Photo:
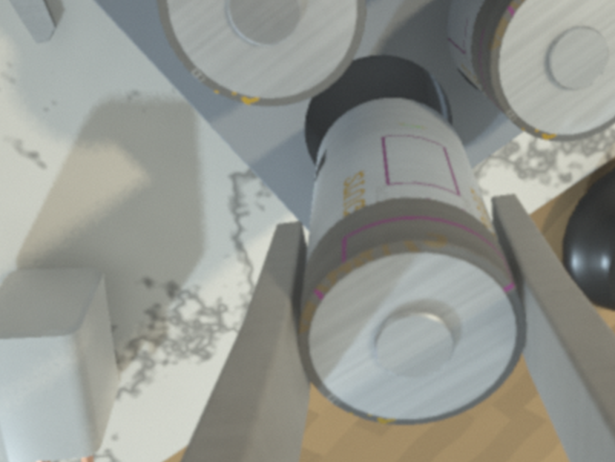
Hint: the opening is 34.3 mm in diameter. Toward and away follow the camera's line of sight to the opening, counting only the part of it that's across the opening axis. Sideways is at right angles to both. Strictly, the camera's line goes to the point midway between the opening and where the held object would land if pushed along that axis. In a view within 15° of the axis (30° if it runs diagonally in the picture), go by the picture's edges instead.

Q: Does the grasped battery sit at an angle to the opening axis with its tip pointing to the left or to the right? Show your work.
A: Tip at (391, 169)
50 mm back along its center line: (408, 298)
If it were straight, that would be at (441, 288)
The difference has a component of 34.5 px to the left
At about 6.36 px/mm, that's 34.5 / 6.36 = 5.4 mm
Its tail end leans asin(5.4 / 50) = 6° that way, so its tip points to the right
Final answer: Right
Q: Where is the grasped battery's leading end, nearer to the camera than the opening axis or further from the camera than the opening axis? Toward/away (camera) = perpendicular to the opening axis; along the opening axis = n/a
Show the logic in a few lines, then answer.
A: Tip at (391, 169), opening at (380, 129)
Gap along the axis ≈ 9.2 mm
Pushed straight in, it lands at (385, 154)
Its miss has a component of 25.1 px further from the camera
Scale that way ≈ 4.06 px/mm
Offset = 25.1 / 4.06 = 6.2 mm
Final answer: Further
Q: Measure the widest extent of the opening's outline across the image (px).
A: 149 px
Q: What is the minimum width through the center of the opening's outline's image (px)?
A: 141 px
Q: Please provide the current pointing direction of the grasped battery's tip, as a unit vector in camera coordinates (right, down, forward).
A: [-0.10, -0.47, 0.88]
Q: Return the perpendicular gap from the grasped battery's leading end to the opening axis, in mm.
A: 6.3 mm
